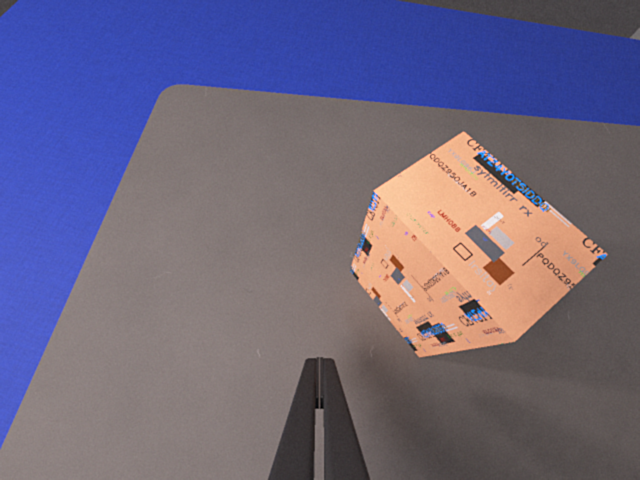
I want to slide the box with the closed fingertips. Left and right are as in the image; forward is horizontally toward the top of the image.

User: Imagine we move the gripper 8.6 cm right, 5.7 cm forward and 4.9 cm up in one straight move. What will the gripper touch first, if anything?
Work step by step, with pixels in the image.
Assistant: Path of the gripper's tip: (319, 362) to (549, 194)
Height above the table: 4.8 cm to 9.7 cm
After 5.0 cm, a finger hits the box at (427, 292).
Answer: The box
